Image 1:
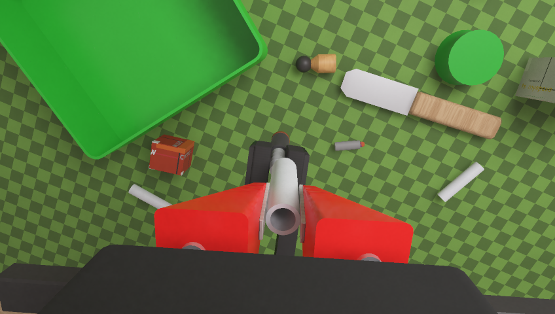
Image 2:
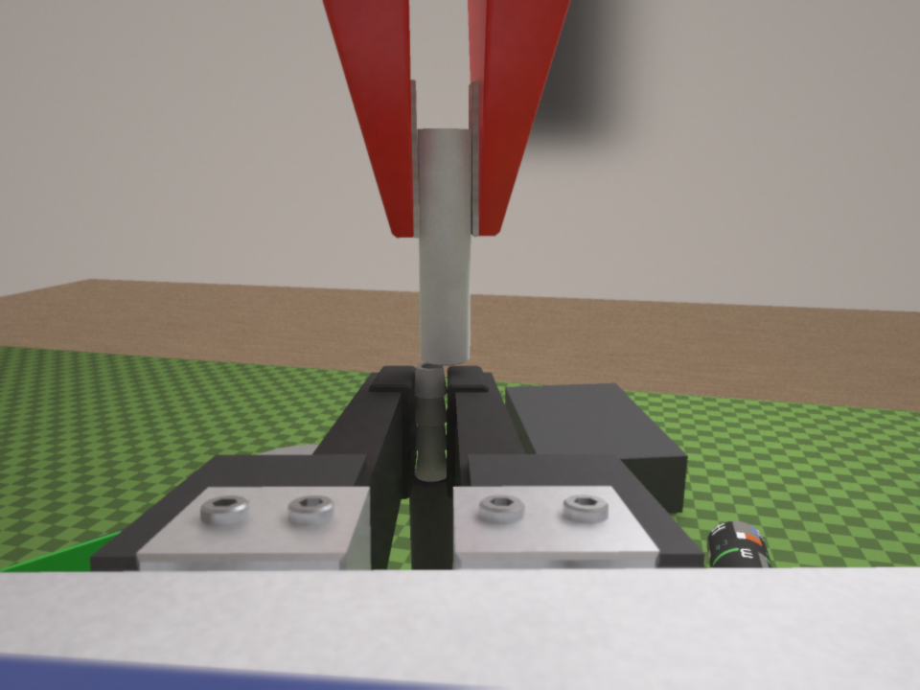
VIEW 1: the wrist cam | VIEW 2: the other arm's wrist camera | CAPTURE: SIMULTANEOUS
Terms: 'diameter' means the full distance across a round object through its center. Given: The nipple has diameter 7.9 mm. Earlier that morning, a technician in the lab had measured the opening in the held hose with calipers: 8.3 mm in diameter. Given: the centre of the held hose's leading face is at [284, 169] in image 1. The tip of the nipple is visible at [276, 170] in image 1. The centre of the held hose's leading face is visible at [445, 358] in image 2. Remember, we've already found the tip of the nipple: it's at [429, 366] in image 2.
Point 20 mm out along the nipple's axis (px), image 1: [274, 186]
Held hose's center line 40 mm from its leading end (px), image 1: [283, 206]
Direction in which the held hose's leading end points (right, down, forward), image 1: [0.03, -0.29, 0.96]
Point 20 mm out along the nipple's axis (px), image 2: [427, 278]
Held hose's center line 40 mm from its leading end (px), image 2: [444, 178]
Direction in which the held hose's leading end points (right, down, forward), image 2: [-0.01, 0.96, 0.29]
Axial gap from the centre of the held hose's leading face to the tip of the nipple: 1 mm
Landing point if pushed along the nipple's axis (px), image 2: [445, 363]
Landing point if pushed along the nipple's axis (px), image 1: [284, 168]
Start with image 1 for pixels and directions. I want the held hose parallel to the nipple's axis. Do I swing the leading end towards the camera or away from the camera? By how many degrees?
Away, 1°
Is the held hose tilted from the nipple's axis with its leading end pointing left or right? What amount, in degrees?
Left, 1°
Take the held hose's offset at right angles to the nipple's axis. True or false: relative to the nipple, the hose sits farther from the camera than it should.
False
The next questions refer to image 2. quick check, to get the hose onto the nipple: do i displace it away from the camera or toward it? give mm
toward the camera, 2 mm
